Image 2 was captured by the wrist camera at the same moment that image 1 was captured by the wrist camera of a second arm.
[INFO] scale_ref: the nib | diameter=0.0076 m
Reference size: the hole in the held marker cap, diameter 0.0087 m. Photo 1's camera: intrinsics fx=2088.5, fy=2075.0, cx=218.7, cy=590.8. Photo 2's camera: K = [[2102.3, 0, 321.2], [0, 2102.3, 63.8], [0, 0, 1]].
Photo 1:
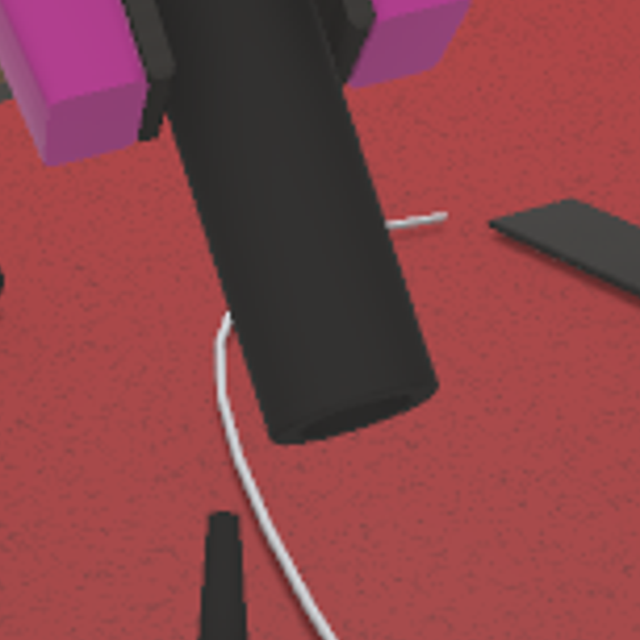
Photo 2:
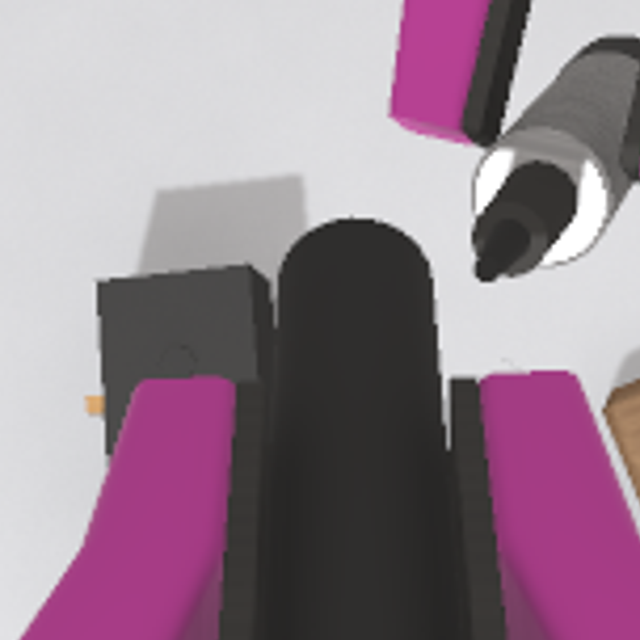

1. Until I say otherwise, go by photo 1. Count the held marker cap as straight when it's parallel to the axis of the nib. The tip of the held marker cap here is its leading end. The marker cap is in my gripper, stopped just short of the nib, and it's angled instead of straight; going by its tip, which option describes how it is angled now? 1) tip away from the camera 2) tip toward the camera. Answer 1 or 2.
2
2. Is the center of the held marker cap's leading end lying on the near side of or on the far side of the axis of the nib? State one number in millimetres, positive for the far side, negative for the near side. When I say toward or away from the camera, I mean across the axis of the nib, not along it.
1.9
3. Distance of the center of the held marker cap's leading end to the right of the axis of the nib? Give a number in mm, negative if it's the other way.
9.3
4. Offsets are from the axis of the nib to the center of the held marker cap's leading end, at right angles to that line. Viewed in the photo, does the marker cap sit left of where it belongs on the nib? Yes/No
No
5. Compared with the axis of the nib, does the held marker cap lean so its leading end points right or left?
right
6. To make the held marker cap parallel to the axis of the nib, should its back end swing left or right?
right
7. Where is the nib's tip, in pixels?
x=223, y=513
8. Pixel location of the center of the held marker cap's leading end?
x=355, y=417
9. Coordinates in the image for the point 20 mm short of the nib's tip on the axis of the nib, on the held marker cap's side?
x=225, y=229
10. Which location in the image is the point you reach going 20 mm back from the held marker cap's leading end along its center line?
x=272, y=158
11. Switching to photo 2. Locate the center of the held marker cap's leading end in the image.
x=355, y=283
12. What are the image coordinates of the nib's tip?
x=486, y=269
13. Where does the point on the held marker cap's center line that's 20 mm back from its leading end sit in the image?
x=358, y=425
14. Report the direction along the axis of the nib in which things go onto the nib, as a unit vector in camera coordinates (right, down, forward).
[0.27, -0.17, 0.95]
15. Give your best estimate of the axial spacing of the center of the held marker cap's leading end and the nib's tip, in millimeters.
6.9 mm
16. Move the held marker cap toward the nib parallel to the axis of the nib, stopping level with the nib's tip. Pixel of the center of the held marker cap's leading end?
x=376, y=262
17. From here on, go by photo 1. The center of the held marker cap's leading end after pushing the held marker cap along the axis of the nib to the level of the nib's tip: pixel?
x=354, y=512
